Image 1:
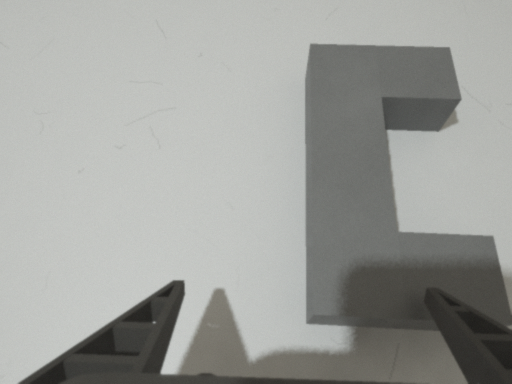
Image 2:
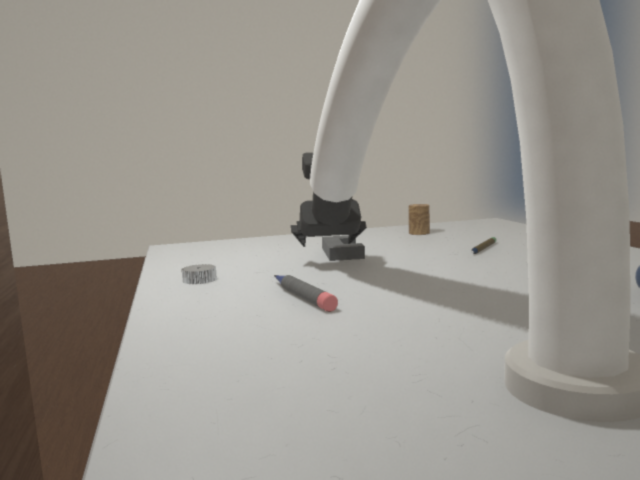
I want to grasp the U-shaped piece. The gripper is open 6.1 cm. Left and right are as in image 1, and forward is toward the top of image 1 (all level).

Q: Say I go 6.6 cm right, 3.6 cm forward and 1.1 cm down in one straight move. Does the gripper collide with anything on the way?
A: Yes
